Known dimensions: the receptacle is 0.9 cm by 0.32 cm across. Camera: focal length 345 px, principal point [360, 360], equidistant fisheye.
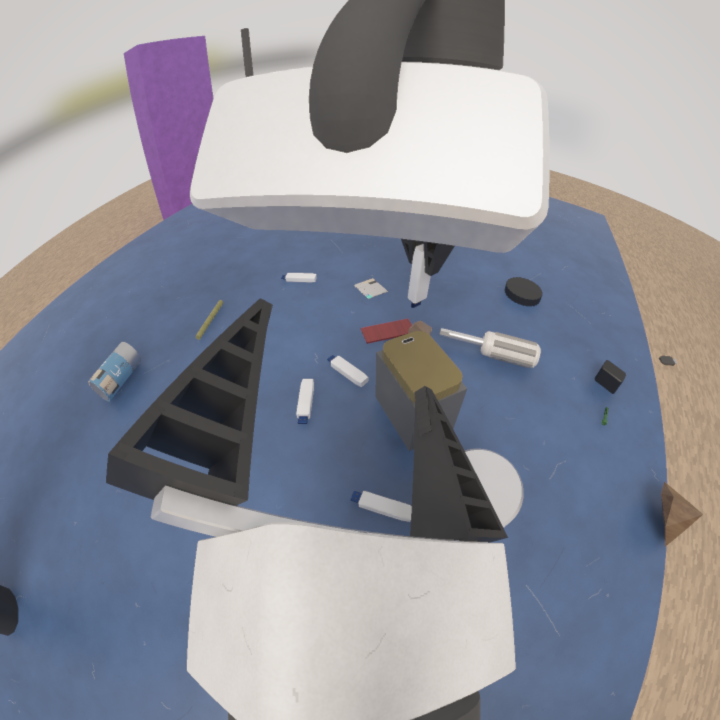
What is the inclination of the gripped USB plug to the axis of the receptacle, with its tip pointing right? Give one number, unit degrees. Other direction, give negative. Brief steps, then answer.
Tip at [415, 305]
30 mm back along its center line: [421, 269]
If it were straight, that would be at [419, 267]
The difference has a component of 2.4 px right
At about 1.63 px/mm, that's 2.4 / 1.63 = 1.5 mm
Its back end leans asin(1.5 / 30) = 3° that way, so its tip points left
=> -3

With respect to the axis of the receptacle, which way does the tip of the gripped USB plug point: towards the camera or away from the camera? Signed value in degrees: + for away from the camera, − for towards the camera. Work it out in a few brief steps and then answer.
If it were straight, the gripped USB plug would be seen about 53° from end-on
It's seen about 48° from end-on
Its back end leans 53 - 48 = 5° towards the camera, so its tip points away from the camera
=> 5

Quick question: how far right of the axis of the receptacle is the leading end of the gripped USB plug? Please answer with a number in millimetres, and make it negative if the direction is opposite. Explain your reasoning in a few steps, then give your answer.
Tip at [415, 305], receptacle at [408, 340]
Gap along the axis ≈ 39.6 mm
Pushed straight in, it lands at [411, 347]
Its miss has a component of 3.8 px right
Scale that way ≈ 1.32 px/mm
Offset = 3.8 / 1.32 = 2.9 mm
=> 2.9

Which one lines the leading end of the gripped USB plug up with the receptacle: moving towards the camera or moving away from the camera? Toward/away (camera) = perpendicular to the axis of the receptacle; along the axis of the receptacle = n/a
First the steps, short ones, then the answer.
Tip at [415, 305], receptacle at [408, 340]
Gap along the axis ≈ 39.6 mm
Pushed straight in, it lands at [411, 347]
Its miss has a component of 6.7 px towards the camera
Scale that way ≈ 0.92 px/mm
Offset = 6.7 / 0.92 = 7.3 mm
=> Away

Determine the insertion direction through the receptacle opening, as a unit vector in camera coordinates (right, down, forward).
[0.03, 0.68, 0.73]

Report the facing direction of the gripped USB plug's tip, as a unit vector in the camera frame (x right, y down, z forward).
[-0.01, 0.62, 0.79]

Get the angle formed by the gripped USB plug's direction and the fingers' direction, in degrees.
6°

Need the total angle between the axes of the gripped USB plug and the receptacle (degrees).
6°
